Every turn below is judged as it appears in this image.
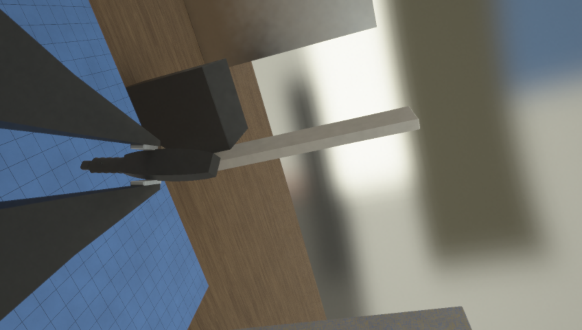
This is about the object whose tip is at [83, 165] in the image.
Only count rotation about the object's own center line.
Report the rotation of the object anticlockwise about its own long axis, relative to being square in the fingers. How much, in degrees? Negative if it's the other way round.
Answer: -21
